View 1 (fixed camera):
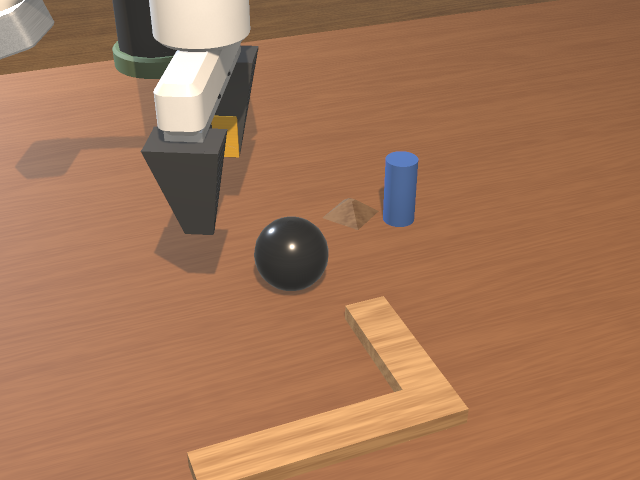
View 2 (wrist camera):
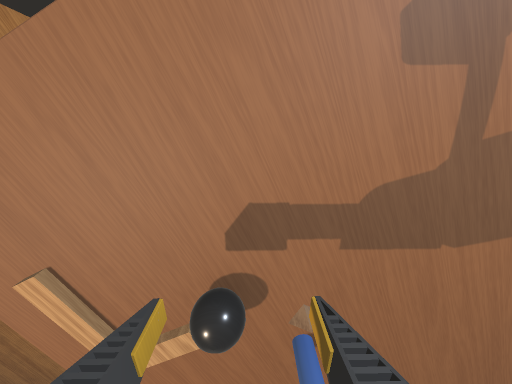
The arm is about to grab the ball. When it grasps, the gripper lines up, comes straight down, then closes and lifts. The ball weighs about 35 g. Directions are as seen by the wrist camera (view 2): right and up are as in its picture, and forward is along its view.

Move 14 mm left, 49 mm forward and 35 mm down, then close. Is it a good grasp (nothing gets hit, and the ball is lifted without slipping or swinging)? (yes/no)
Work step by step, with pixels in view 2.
Open fingertips: (175, 314) and (279, 313)
Their height above the table: 22 mm
Way in: clear.
The fingers overlap it by 26 mm from their tips.
Width at the pads: 48 mm
Once gripped, the pads press on it head-on.
Weight: about 35 g
Center of mass: (218, 318), 3 mm horizontally from the middle of where it's gripped
The pads can hold that.
Answer: yes

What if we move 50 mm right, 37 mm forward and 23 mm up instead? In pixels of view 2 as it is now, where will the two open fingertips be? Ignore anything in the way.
(247, 253) and (358, 252)

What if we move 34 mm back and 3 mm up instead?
(130, 346) and (330, 342)

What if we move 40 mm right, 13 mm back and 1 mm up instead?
(225, 320) and (386, 318)

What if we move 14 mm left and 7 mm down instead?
(142, 320) and (287, 318)

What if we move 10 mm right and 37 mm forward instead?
(197, 281) and (309, 280)
